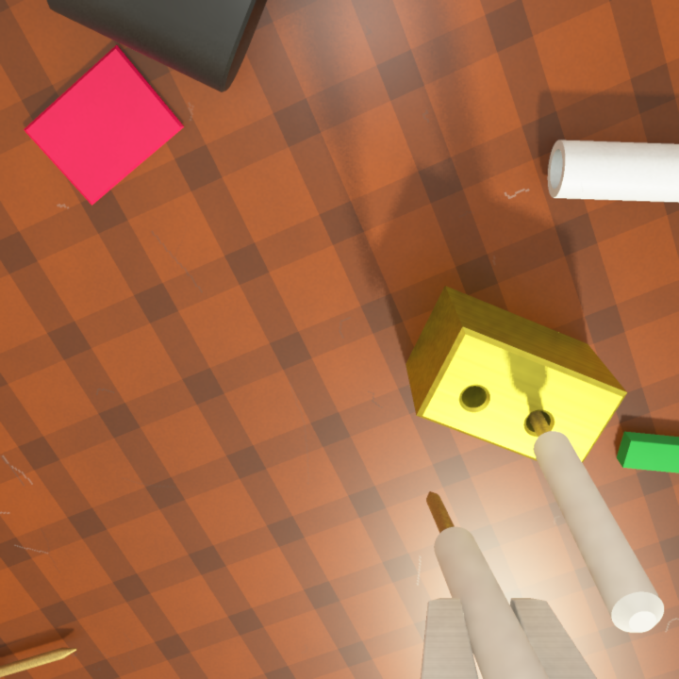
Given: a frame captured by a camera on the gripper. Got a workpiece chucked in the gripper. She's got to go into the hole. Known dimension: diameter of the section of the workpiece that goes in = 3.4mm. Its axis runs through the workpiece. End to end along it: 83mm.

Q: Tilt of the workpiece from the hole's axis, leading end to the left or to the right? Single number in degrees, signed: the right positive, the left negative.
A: -6
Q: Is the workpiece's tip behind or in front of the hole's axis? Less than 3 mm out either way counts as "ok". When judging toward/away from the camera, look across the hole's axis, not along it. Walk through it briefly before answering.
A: Leading end at [430, 492], hole at [474, 398]
Gap along the axis ≈ 4.9 mm
Pushed straight in, it lands at [427, 480]
Its miss has a component of 67.7 px away from the viewer
Scale that way ≈ 3.66 px/mm
Offset = 67.7 / 3.66 = 18.5 mm
So: Behind
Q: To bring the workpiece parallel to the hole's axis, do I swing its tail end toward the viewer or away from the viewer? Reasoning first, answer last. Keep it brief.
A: Leading end at [430, 492]
50 mm back along its center line: [476, 594]
If it were straight, that would be at [464, 659]
The difference has a component of 53.3 px toward the viewer
At about 4.53 px/mm, that's 53.3 / 4.53 = 11.8 mm
Its tail end leans asin(11.8 / 50) = 14° that way, so its leading end points away from the viewer
So: Away
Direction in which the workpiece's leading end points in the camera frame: [-0.03, -0.13, 0.99]
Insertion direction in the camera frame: [0.00, -0.38, 0.92]
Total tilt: 15°
